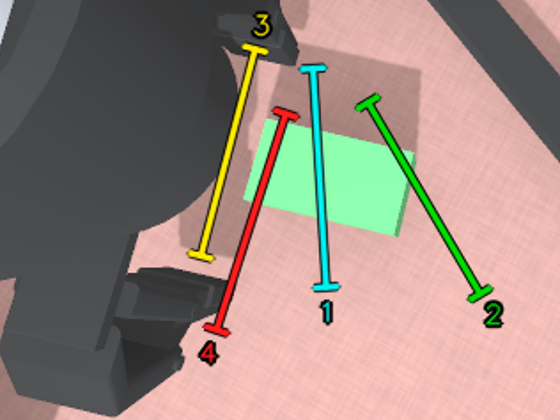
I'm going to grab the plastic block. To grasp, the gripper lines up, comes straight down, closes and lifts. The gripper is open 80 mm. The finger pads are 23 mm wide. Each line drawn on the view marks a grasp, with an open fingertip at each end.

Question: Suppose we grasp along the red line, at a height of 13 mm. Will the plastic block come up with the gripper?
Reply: Yes
